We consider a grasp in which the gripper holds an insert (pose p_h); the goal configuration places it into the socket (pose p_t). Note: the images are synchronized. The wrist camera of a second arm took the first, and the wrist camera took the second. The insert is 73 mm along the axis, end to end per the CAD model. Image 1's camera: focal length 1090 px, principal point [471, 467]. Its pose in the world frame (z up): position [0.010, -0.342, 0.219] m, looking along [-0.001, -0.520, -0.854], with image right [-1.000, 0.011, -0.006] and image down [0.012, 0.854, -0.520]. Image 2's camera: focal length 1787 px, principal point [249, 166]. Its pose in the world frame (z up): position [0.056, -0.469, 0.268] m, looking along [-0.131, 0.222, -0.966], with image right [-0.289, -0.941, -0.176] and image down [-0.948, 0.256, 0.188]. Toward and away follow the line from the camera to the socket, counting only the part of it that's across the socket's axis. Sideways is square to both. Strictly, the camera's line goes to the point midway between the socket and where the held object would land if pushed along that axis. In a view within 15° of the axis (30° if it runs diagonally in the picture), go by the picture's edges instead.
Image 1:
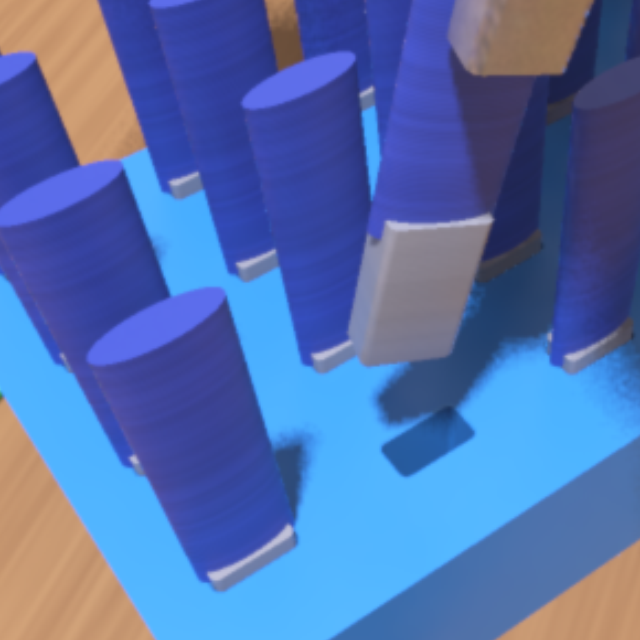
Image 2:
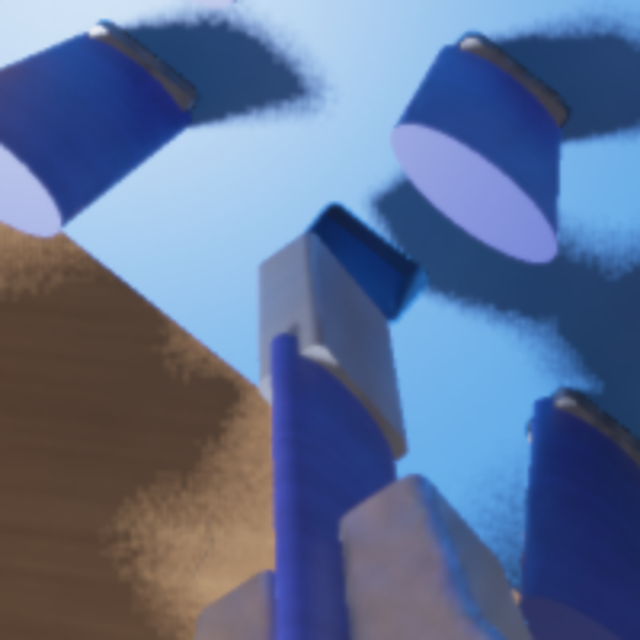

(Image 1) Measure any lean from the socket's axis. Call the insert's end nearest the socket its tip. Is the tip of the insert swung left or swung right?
It's swung left.
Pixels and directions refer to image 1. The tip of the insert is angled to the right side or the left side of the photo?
It is angled to the left side.
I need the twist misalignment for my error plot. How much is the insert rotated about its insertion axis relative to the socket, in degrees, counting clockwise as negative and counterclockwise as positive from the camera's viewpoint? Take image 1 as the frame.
-16°
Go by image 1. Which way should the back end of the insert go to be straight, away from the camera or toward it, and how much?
Toward the camera, 5 degrees.
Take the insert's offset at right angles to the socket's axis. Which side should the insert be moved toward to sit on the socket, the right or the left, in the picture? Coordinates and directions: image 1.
right
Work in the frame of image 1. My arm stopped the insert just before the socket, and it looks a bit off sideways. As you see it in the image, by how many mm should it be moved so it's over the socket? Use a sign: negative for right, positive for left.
-3.0 mm
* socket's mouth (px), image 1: [428, 439]
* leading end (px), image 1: [399, 344]
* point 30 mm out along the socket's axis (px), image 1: [419, 317]
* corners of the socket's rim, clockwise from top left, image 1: [378, 446], [450, 402], [477, 433], [404, 478]
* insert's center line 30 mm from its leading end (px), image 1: [444, 167]
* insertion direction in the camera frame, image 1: [0.01, 0.52, 0.85]
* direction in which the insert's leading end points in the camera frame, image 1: [-0.23, 0.60, 0.77]
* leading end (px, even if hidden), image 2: [323, 294]
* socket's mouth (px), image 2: [362, 263]
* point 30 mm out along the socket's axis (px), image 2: [325, 339]
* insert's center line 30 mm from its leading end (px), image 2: [337, 455]
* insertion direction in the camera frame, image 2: [0.18, -0.19, 0.97]
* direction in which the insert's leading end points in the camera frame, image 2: [0.00, -0.37, 0.93]
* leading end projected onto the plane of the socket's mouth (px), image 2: [353, 238]
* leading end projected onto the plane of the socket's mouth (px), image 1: [409, 440]
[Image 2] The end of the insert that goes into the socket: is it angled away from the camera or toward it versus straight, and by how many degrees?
Toward the camera, 6°
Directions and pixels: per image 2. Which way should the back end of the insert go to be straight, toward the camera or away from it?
Toward the camera, by 6°.
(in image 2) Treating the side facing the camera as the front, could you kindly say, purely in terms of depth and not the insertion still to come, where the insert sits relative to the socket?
In front of it
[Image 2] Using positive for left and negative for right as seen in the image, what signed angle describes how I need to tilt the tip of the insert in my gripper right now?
-14°
